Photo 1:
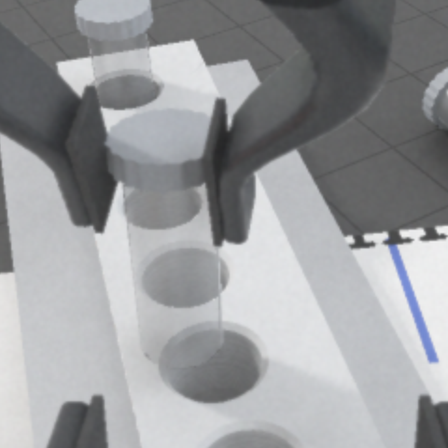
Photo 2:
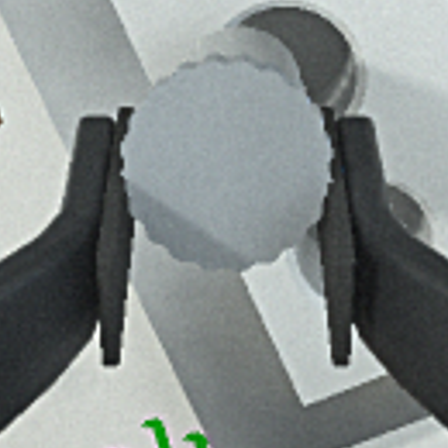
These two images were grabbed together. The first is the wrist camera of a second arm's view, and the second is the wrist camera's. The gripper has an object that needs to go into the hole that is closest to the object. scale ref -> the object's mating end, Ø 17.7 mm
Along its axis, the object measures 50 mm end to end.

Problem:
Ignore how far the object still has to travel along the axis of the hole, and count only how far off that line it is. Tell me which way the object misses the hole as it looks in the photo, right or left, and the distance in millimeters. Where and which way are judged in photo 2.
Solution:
Left, 7 millimeters

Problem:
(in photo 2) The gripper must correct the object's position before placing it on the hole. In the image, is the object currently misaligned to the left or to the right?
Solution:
To the left

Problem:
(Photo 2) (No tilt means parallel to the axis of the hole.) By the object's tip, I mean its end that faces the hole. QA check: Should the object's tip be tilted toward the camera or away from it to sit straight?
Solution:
The tip should be tilted 7° toward the camera.

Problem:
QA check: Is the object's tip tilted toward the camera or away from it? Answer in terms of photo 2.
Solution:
The tip is tilted 7° away from the camera.

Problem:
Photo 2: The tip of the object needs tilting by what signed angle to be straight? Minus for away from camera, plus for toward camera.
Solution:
+7°
